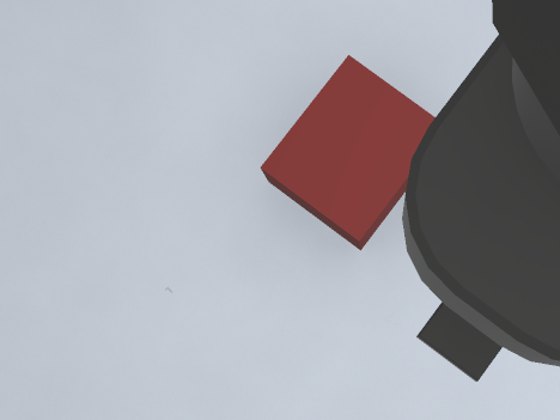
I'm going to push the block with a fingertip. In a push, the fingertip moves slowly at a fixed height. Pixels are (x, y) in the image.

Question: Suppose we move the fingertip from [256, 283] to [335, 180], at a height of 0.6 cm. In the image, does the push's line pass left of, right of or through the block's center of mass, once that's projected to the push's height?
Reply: Through it

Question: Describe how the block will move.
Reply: It slides along with almost no turn.
